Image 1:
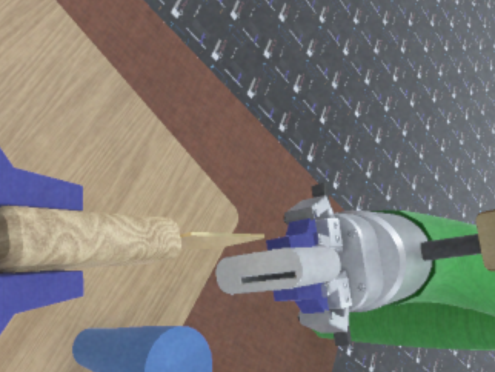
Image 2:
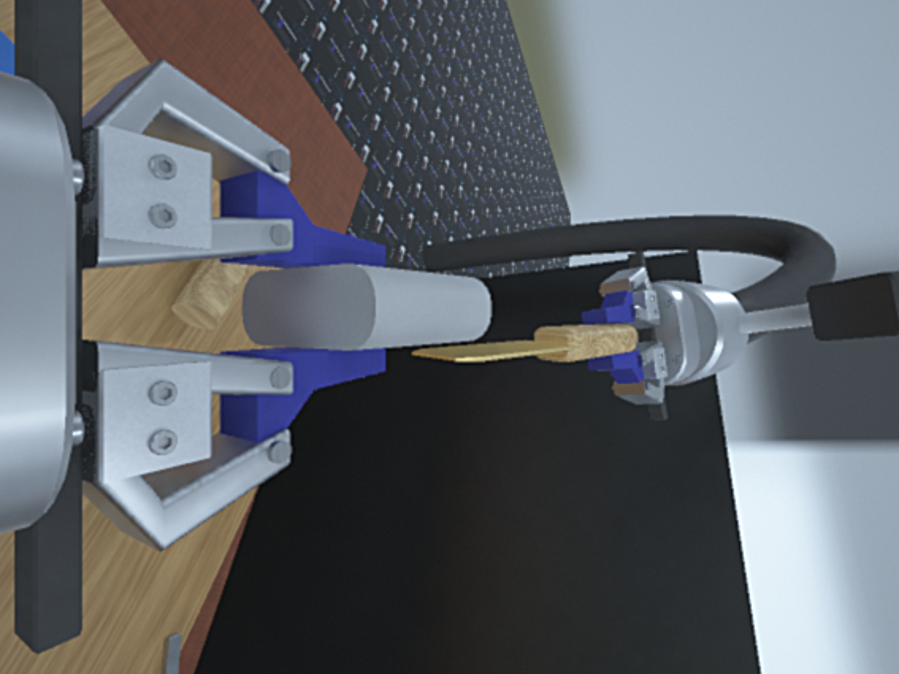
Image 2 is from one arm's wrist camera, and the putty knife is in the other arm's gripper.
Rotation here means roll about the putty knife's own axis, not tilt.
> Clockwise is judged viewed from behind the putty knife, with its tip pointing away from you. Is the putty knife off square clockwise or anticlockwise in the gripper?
Anticlockwise
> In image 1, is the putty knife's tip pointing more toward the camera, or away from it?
Away
